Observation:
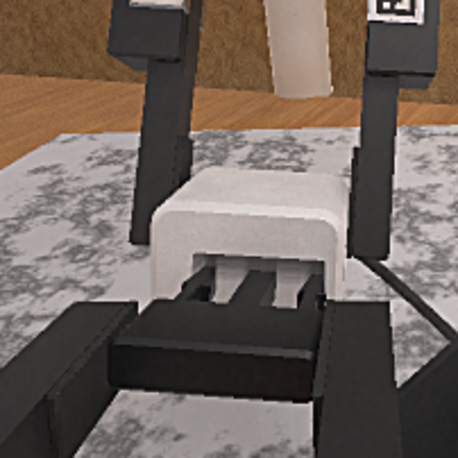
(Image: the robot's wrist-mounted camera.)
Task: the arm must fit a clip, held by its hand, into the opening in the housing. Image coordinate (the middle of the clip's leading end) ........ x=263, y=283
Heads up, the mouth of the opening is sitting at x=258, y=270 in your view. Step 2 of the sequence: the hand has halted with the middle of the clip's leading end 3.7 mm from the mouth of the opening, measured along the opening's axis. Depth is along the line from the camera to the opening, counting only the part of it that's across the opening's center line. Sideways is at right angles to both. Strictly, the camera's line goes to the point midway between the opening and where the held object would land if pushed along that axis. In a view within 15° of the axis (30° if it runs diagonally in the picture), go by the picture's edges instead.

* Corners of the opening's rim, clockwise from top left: x=192, y=252, x=326, y=260, x=324, y=287, x=191, y=279
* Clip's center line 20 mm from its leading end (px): x=245, y=313
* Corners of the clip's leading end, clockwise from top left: x=203, y=265, x=324, y=274, x=322, y=301, x=202, y=292
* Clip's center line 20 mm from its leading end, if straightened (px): x=248, y=320
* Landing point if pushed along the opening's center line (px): x=265, y=277
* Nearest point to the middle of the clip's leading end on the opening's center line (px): x=256, y=275
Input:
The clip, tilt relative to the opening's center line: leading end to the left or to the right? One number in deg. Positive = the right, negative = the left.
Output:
3
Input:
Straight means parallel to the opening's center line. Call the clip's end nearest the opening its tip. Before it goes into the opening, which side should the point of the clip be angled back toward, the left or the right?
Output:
It should be angled back toward the left.
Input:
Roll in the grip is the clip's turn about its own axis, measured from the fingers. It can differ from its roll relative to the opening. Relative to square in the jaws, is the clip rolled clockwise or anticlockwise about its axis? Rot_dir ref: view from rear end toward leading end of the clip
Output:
Clockwise
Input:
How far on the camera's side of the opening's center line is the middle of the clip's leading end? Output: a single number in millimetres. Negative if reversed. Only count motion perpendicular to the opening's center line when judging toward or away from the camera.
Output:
-1.3
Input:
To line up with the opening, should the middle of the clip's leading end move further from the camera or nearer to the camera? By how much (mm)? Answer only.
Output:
1.3 mm nearer
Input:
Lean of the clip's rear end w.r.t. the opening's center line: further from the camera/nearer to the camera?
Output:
Nearer
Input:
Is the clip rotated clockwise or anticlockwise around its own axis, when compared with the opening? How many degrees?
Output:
0 deg
